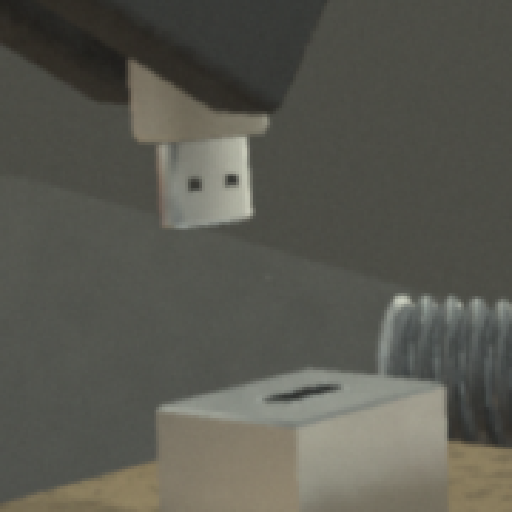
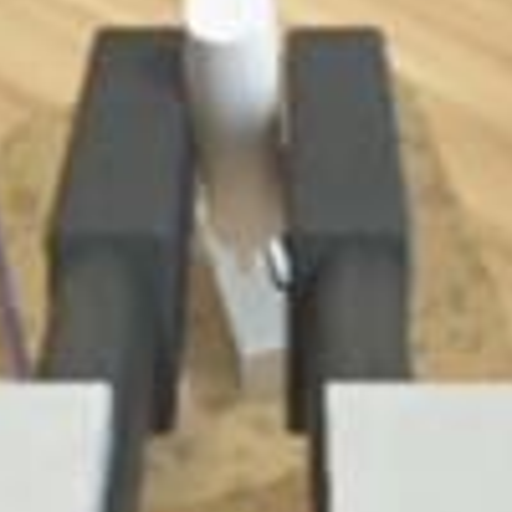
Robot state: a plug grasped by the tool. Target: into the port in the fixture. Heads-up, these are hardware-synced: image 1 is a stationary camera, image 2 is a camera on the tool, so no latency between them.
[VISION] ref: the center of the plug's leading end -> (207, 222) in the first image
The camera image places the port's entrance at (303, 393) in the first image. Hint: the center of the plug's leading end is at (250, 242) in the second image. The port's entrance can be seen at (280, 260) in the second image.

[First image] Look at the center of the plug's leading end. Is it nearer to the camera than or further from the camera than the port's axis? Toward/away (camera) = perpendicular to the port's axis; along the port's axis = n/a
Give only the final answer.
Nearer
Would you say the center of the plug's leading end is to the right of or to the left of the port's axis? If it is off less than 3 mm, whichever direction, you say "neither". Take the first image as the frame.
Left
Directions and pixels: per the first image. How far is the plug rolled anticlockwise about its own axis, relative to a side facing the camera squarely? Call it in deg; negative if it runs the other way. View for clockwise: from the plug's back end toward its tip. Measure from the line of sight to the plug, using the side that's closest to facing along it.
34
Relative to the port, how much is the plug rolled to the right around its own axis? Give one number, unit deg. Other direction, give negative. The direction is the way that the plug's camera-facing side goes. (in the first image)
-16
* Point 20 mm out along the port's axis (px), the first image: (296, 148)
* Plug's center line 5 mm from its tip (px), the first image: (203, 161)
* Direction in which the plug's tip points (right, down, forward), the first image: [0.07, 1.00, -0.06]
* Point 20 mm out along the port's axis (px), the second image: (280, 153)
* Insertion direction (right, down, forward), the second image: [0.00, 0.60, 0.80]
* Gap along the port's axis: 14.3 mm
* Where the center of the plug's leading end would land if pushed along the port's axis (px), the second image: (252, 315)
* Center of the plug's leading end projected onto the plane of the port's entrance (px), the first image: (212, 399)
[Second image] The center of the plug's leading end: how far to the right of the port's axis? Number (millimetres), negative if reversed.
-3.1
